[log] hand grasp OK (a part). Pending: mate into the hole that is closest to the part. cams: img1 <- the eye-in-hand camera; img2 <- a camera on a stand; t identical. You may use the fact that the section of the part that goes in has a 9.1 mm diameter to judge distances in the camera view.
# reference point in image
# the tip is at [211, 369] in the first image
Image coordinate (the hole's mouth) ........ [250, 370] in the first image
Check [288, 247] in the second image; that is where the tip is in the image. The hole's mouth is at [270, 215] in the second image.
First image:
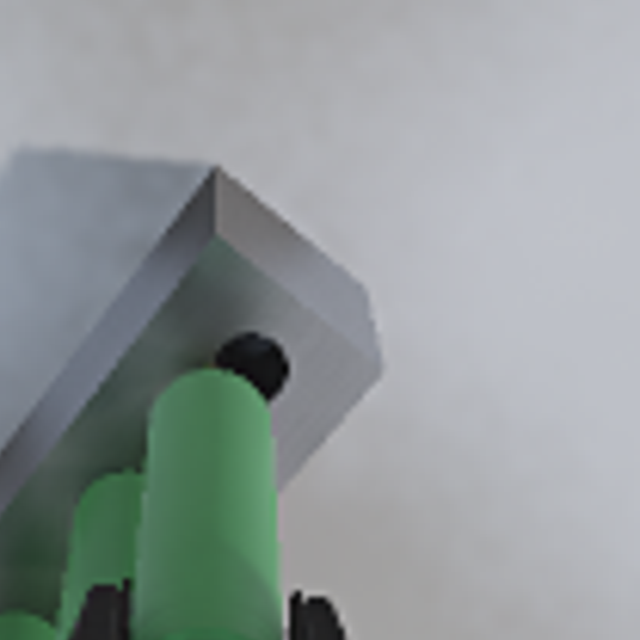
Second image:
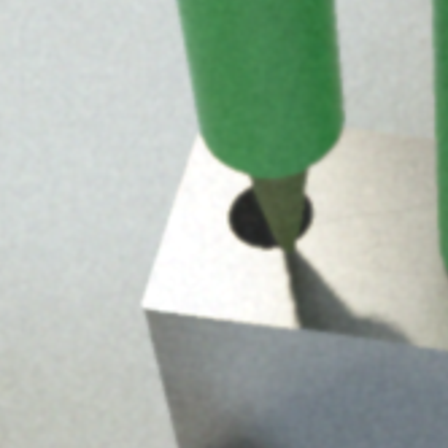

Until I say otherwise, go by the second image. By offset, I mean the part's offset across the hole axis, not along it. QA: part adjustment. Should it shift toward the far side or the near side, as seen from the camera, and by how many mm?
Far side, 5 mm
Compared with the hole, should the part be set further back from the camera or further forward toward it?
Further back
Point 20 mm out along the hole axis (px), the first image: [253, 425]
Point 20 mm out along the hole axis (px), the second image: [253, 99]
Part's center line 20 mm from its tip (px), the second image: [273, 133]
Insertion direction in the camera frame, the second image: [0.04, 0.56, 0.83]
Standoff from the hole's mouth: 0 mm
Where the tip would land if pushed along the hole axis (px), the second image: [288, 248]
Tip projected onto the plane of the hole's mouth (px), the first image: [211, 369]
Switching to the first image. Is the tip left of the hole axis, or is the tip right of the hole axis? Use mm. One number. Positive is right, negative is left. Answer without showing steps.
-5
